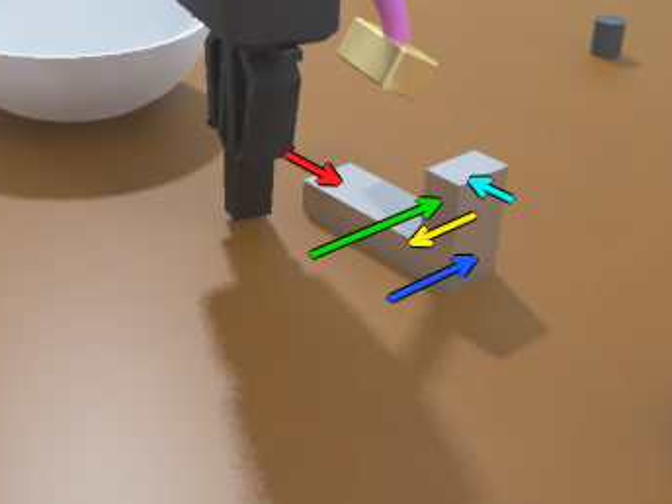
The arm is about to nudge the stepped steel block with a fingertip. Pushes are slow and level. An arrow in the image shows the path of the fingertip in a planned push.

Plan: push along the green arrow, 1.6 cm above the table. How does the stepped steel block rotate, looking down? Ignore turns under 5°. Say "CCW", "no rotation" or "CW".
CW
